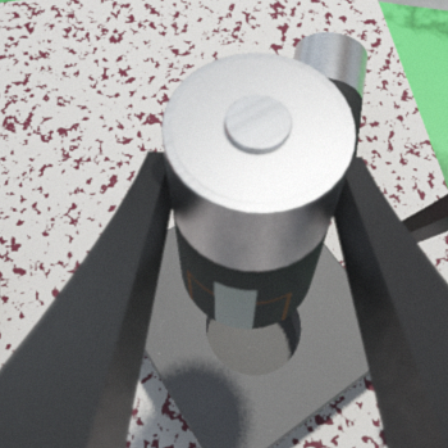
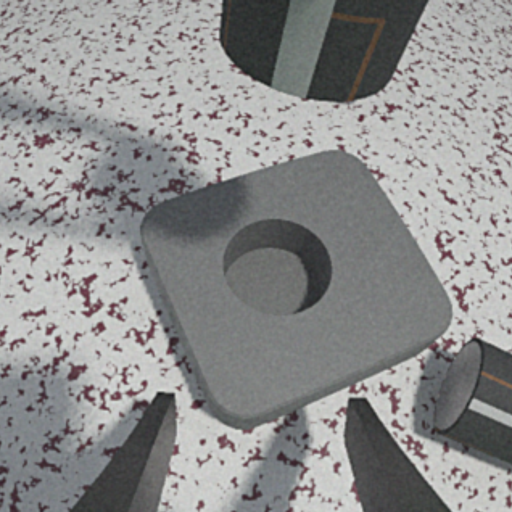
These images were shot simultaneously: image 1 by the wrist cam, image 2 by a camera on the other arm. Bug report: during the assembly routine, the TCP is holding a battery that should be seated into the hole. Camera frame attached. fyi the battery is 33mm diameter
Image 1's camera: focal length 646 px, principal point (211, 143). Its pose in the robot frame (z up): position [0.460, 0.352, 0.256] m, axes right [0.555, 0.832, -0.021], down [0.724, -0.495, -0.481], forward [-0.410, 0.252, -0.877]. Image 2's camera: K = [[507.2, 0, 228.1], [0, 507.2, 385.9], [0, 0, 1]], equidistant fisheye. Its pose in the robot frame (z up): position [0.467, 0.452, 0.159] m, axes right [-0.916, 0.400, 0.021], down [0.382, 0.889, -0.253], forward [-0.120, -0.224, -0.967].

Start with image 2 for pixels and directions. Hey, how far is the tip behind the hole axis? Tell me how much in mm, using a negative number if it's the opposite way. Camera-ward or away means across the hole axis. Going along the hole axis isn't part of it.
4.5
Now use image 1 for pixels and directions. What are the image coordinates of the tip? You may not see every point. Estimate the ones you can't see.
(246, 263)
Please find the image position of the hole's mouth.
(253, 325)
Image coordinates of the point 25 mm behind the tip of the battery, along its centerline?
(250, 219)
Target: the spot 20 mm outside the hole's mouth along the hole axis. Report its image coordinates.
(255, 311)
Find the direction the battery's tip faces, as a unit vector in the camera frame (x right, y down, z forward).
[0.01, 0.54, 0.84]
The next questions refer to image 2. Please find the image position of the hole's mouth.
(278, 264)
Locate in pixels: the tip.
(308, 44)
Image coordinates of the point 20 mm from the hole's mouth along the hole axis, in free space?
(286, 230)
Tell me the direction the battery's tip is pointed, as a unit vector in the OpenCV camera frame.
[-0.09, 0.23, 0.97]
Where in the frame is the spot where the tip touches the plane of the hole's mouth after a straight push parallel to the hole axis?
(270, 250)
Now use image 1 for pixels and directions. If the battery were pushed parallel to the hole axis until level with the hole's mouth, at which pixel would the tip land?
(240, 334)
